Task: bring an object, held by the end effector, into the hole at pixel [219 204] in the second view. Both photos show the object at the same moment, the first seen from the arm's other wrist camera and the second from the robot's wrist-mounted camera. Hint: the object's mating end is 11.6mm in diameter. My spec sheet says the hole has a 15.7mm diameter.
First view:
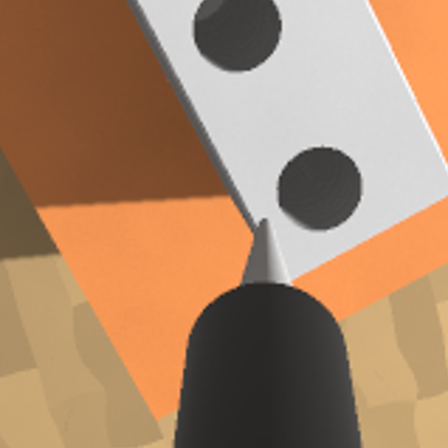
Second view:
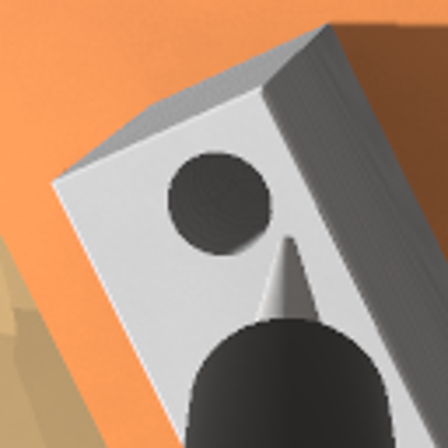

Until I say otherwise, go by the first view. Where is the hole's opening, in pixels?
[319, 189]
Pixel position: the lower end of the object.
[265, 225]
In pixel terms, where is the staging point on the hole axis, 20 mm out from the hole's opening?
[349, 224]
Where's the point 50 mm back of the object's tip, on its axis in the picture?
[266, 343]
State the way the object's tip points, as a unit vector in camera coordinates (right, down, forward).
[0.09, -0.19, 0.98]
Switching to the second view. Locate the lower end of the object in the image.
[287, 243]
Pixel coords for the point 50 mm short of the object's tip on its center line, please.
[288, 392]
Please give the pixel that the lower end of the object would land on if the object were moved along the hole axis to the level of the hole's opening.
[311, 208]
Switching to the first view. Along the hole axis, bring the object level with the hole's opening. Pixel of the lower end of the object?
[245, 194]
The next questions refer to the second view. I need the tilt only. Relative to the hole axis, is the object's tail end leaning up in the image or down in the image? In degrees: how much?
0°
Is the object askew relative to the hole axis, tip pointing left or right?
Left
